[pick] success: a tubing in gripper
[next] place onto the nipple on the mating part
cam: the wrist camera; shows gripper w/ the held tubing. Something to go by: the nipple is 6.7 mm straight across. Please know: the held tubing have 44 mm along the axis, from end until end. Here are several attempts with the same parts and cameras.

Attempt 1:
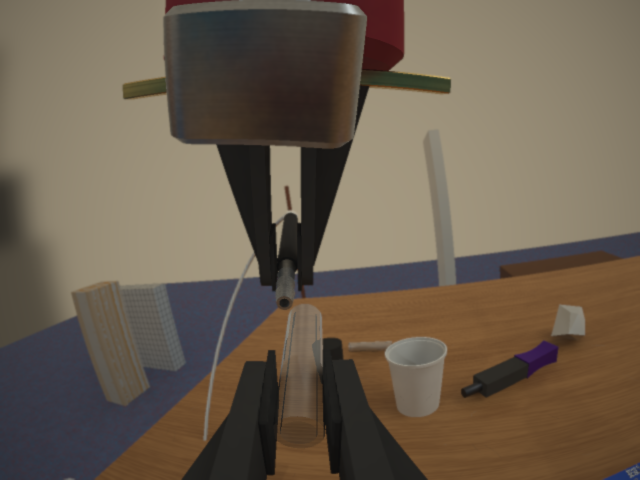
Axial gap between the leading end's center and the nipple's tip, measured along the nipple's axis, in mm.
8.6 mm

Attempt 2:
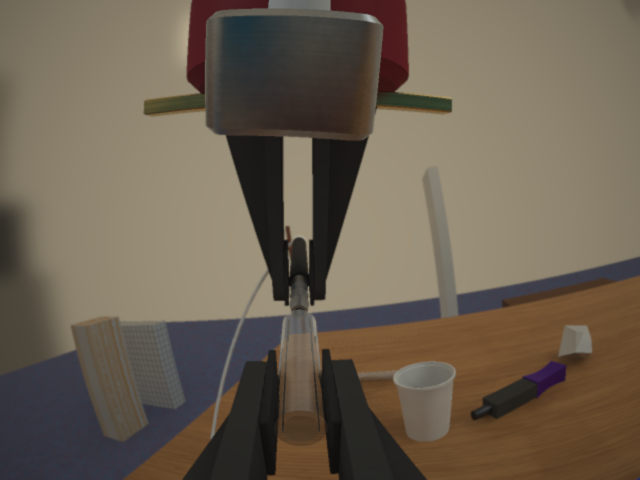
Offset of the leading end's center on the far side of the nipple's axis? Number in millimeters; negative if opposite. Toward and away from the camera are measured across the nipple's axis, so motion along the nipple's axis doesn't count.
0.0
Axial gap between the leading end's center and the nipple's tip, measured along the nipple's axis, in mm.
8.4 mm
